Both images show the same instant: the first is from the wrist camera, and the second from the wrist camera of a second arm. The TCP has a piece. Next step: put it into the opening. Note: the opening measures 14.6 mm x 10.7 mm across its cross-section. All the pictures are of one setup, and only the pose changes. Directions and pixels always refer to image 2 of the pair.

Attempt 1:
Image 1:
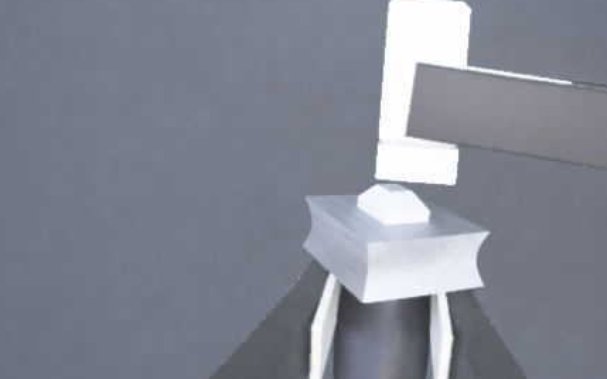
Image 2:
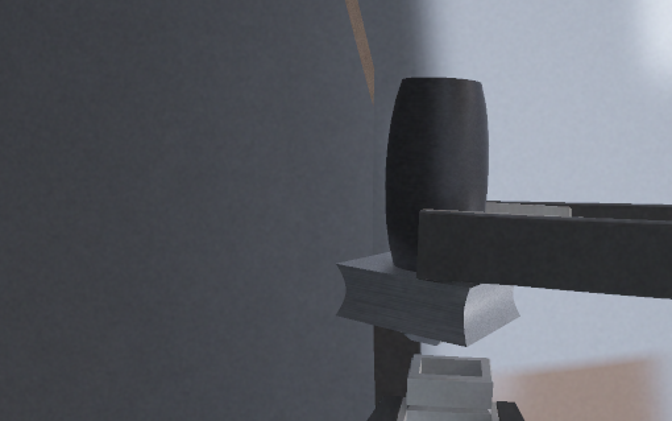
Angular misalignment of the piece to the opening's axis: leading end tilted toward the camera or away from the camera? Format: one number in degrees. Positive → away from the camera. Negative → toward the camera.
0

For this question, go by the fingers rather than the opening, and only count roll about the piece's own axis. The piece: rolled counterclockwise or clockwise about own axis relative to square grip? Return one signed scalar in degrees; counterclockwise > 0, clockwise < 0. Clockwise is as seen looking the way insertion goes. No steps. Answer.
-28

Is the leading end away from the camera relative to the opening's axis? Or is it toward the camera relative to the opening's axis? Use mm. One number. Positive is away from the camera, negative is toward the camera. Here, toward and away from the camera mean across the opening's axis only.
4.2

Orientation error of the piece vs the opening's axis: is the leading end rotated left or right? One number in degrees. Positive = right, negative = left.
0

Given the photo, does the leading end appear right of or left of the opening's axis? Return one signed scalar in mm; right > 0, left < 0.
-5.5
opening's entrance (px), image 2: (451, 366)
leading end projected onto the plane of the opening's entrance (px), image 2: (428, 359)
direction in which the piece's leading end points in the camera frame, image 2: [-0.05, 0.99, 0.11]
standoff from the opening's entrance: 5.0 mm

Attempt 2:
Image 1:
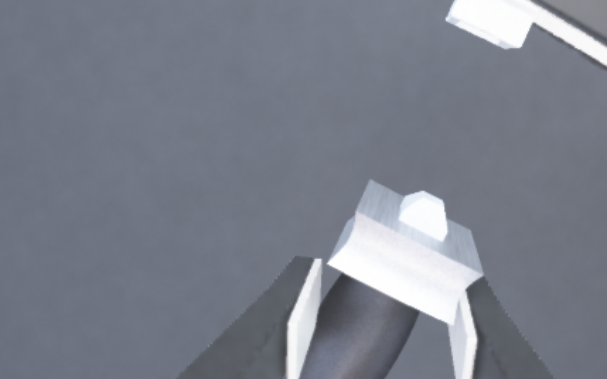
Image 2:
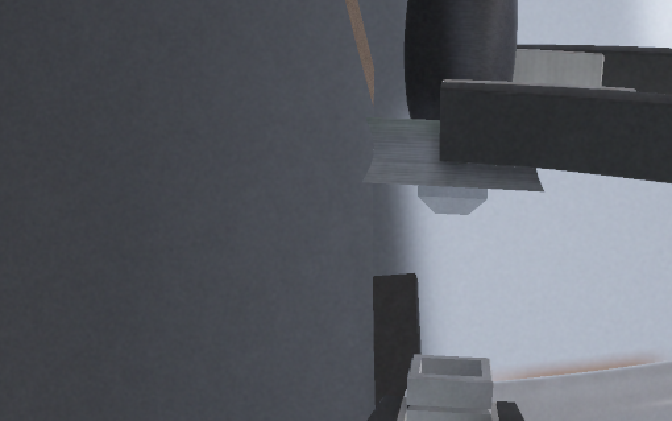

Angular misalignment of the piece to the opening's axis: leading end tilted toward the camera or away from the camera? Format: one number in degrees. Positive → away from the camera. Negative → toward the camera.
-2

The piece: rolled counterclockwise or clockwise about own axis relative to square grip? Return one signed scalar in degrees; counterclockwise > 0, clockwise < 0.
2

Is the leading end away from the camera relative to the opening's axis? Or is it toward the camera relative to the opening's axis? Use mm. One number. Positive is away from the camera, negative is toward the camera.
-6.6

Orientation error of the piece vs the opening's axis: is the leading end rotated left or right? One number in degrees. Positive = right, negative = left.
0

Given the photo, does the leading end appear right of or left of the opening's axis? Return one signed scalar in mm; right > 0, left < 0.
-1.7
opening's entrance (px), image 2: (451, 366)
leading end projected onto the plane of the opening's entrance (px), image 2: (443, 376)
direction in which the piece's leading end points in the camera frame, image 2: [-0.05, 1.00, 0.07]
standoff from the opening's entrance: 37.2 mm

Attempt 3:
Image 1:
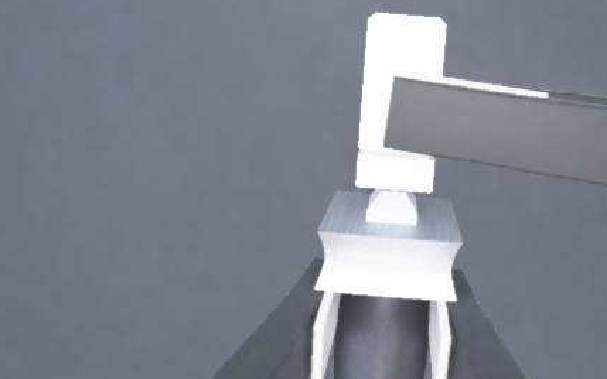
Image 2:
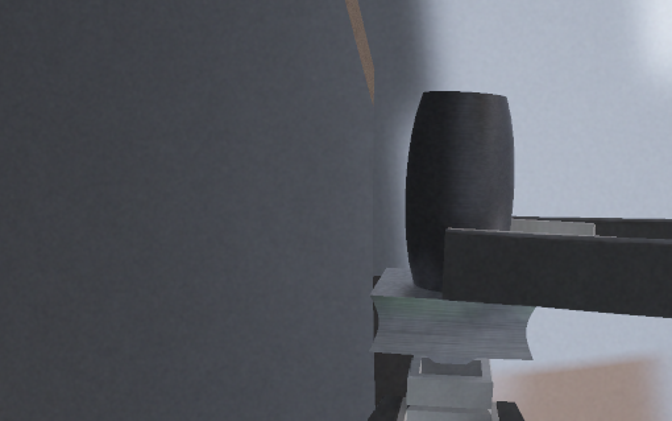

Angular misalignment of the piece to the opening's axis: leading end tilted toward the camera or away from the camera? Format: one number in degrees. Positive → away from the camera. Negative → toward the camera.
0

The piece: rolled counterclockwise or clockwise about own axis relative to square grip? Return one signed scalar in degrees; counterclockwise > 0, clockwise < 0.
0

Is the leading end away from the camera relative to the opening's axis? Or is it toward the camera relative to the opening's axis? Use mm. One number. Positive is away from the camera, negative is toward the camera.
-0.1

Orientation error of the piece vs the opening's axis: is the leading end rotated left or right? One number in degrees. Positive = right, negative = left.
0

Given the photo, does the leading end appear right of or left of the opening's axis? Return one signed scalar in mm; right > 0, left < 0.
-0.1
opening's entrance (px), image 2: (451, 366)
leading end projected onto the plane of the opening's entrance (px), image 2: (450, 366)
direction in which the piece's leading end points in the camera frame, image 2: [-0.05, 0.99, 0.11]
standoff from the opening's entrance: 1.8 mm

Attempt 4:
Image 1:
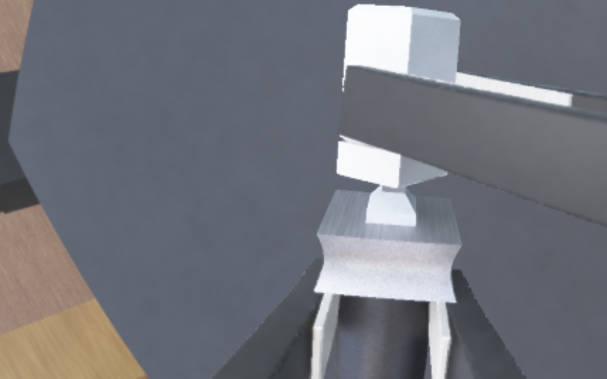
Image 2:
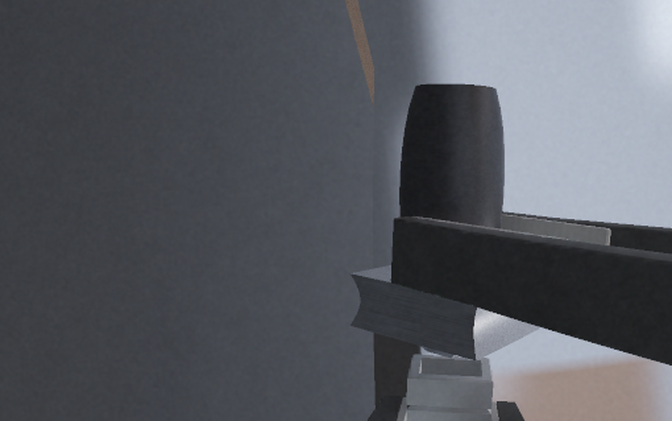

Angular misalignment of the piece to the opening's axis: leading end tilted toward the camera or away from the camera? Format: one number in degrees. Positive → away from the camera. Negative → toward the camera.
0

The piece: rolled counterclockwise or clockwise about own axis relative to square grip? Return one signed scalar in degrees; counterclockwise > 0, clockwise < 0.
0

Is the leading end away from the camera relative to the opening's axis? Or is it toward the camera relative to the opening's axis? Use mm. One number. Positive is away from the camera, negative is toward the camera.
0.8

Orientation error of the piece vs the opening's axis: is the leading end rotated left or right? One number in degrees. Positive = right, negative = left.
1

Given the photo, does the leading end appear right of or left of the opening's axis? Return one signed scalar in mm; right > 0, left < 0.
-1.5
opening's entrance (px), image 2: (451, 366)
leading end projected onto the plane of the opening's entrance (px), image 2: (444, 365)
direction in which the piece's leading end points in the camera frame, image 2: [-0.04, 0.99, 0.10]
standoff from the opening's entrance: 3.4 mm

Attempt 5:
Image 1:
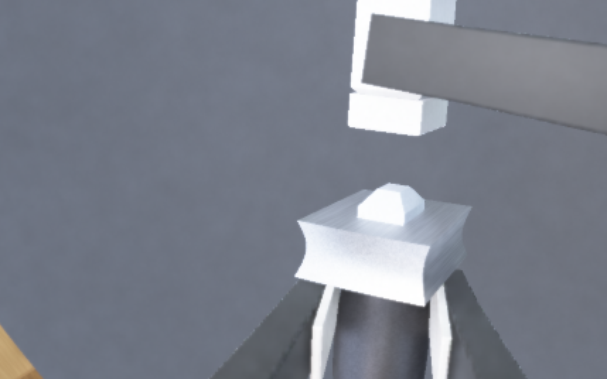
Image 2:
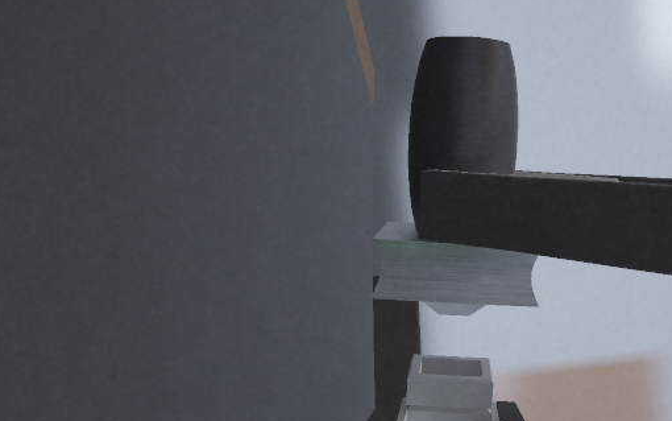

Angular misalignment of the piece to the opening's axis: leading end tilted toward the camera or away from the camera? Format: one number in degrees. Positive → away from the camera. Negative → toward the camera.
0

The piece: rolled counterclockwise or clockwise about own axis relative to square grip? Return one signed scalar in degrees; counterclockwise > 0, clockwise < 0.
19

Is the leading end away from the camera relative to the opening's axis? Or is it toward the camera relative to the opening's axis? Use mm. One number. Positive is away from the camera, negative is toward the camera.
0.0

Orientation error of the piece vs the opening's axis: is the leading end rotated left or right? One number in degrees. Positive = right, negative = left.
0

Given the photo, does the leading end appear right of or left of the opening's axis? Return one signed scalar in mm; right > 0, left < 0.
0.1
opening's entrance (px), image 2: (451, 366)
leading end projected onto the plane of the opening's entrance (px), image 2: (451, 366)
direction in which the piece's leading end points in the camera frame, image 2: [-0.05, 0.99, 0.11]
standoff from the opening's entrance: 13.6 mm
